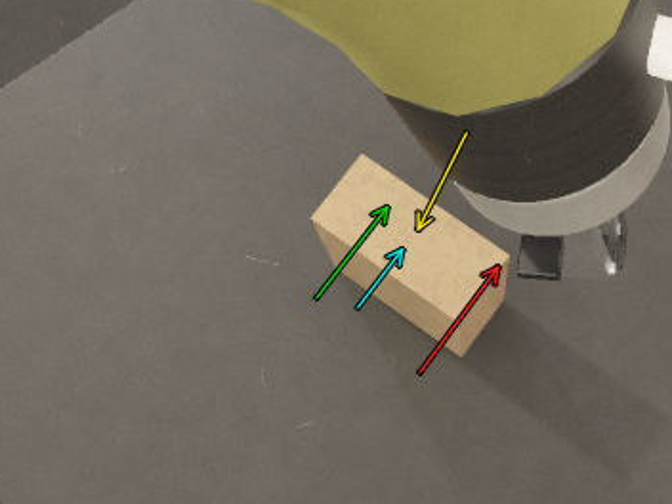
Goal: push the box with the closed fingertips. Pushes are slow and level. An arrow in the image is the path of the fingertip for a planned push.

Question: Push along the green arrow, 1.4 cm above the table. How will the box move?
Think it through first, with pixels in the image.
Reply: The push goes from (316, 298) to (387, 207).
In the image, it goes mostly up.
The center of mass is at (414, 262). Projected to the push's height, it's at (417, 276).
The push's line passes left of the center of mass.
Pushing up, left of the center of mass, turns it clockwise.
Answer: It slides, and turns clockwise by about 50° (seen from above).
